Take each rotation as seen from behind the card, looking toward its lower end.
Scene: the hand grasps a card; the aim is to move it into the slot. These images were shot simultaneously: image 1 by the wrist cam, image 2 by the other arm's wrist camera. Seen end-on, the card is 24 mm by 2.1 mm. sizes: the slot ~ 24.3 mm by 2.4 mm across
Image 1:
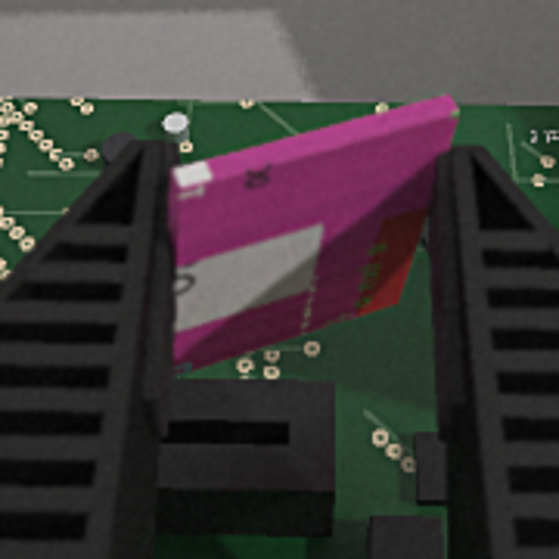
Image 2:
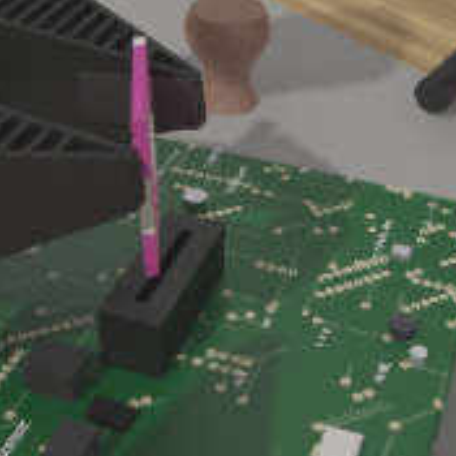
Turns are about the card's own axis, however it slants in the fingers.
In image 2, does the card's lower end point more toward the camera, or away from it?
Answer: Away
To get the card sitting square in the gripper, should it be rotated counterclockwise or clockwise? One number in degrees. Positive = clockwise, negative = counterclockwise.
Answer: 23
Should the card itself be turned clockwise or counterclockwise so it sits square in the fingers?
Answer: Clockwise
